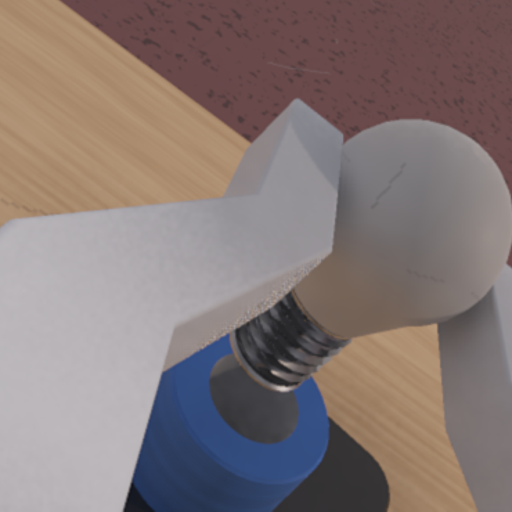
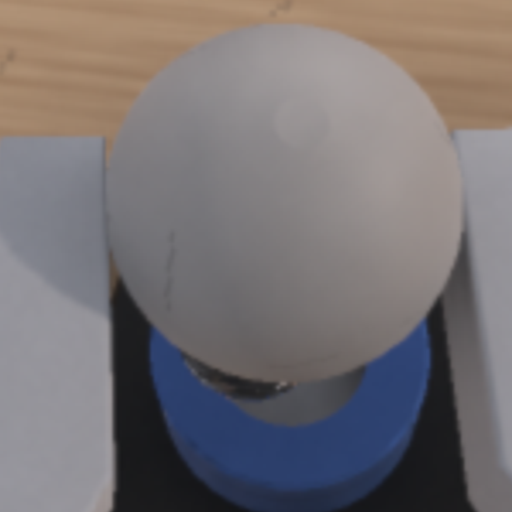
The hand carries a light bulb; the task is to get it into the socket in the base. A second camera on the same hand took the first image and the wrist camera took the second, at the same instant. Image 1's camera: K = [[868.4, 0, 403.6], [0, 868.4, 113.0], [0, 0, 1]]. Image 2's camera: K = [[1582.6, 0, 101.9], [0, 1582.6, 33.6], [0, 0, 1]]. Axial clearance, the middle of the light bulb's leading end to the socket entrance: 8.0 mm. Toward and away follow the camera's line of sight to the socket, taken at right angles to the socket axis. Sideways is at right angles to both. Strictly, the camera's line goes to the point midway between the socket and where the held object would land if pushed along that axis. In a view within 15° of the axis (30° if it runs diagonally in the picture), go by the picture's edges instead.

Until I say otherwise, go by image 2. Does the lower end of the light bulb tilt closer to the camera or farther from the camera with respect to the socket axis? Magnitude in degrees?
closer, 3 deg

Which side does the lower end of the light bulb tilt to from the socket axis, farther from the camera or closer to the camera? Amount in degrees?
closer, 3 deg
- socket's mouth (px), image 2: x=288, y=346

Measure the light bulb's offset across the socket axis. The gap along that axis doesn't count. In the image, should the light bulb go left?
No

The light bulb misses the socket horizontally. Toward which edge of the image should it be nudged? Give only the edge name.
right
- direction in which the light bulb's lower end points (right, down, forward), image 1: [-0.68, 0.66, 0.32]
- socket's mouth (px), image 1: x=255, y=396
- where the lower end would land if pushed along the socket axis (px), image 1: x=231, y=389
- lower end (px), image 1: x=265, y=352
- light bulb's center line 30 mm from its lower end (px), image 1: x=433, y=200
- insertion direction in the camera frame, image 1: [-0.60, 0.70, 0.39]

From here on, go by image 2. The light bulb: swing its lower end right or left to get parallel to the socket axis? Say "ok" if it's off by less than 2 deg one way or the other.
right

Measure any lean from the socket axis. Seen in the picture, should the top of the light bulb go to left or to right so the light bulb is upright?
left

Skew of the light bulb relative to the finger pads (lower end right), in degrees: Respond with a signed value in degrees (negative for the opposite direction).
0

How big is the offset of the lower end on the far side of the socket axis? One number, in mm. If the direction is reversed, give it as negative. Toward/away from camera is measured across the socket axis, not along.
-0.9

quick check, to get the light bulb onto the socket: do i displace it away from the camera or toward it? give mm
away from the camera, 0.9 mm
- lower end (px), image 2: x=247, y=331
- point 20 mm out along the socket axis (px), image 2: x=288, y=273
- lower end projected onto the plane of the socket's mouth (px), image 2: x=249, y=358

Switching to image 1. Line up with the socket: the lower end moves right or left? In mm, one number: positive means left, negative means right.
-2.8

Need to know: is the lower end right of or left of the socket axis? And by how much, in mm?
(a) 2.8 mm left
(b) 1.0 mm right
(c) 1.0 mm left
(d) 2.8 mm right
a

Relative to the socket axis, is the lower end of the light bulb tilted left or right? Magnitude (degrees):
left, 5 deg

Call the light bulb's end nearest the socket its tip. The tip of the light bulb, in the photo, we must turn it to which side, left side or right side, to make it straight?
right
